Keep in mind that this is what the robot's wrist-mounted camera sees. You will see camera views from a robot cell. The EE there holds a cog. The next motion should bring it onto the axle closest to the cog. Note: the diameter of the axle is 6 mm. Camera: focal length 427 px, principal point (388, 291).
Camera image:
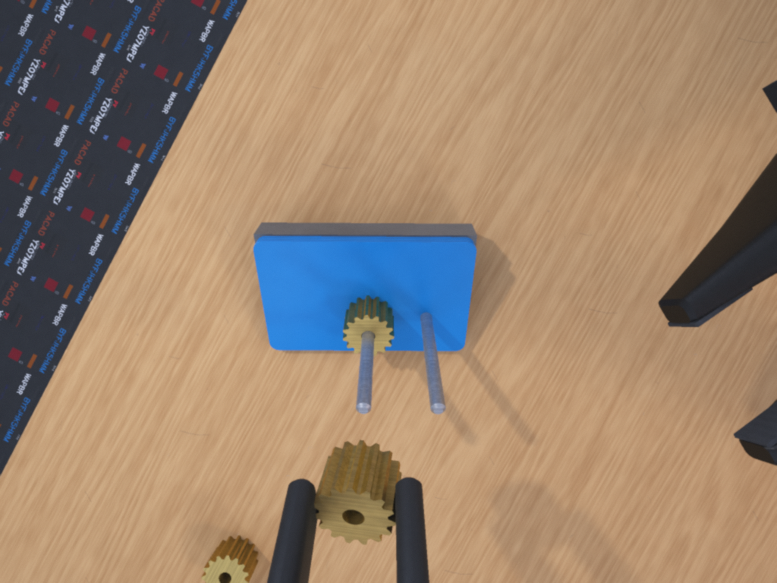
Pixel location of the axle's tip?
(363, 410)

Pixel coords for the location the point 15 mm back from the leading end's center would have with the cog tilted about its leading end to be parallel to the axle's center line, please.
(361, 512)

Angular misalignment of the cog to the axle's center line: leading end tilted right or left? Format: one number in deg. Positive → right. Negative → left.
7.8

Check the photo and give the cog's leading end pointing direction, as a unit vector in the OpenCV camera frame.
[0.13, -0.45, 0.89]

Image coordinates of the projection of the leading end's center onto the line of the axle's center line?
(359, 474)

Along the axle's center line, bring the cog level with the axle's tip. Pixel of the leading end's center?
(367, 404)

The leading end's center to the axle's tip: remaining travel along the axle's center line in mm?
27.7 mm

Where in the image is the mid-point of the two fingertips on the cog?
(356, 494)

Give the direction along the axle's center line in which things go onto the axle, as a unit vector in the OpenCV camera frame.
[0.00, -0.52, 0.86]

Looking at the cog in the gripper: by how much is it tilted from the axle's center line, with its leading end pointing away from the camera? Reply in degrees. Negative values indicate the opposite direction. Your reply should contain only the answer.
3.9

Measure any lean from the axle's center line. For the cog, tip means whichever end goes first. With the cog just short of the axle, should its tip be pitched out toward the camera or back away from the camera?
Out toward the camera

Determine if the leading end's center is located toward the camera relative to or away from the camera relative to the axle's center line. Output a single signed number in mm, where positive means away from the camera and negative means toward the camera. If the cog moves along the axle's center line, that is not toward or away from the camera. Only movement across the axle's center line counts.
-3.2

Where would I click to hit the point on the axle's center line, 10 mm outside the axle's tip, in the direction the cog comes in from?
(362, 431)

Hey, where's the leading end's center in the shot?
(364, 468)

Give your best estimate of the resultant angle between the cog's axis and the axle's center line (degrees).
8.7°
